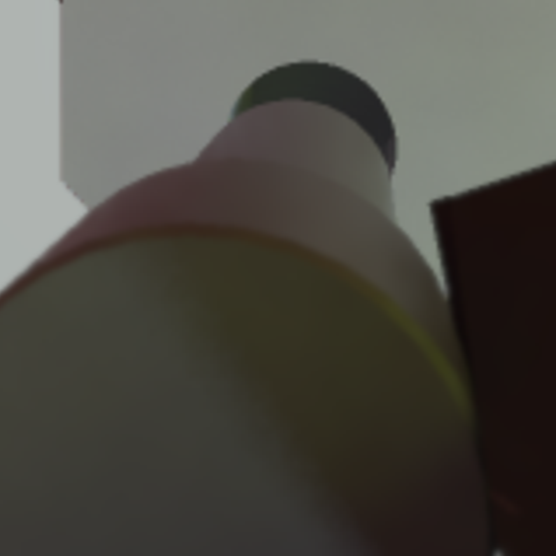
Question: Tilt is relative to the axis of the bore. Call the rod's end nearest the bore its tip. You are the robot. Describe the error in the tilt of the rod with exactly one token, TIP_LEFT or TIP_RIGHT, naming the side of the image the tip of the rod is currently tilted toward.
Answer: TIP_LEFT
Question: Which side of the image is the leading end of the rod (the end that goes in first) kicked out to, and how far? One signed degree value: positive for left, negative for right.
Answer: 2°
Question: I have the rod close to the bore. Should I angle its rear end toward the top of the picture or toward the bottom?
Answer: Bottom
